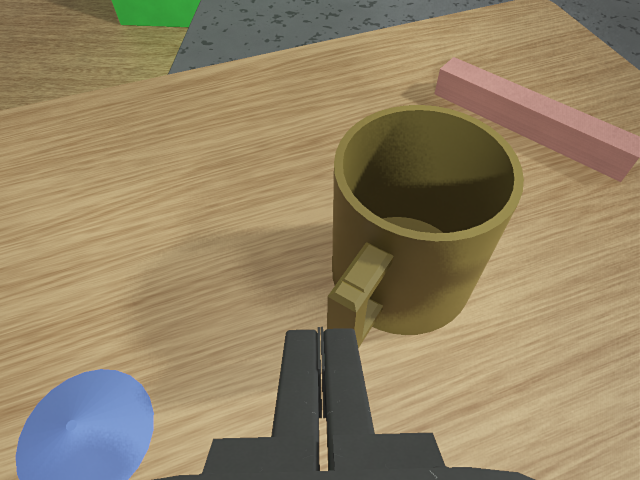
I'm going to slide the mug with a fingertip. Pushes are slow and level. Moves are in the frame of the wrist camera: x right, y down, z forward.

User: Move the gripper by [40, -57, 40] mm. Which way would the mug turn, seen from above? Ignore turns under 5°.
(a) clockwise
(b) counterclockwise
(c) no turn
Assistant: c

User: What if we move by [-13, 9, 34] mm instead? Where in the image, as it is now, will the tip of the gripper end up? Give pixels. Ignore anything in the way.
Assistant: [286, 351]

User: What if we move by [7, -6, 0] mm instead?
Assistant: [343, 329]
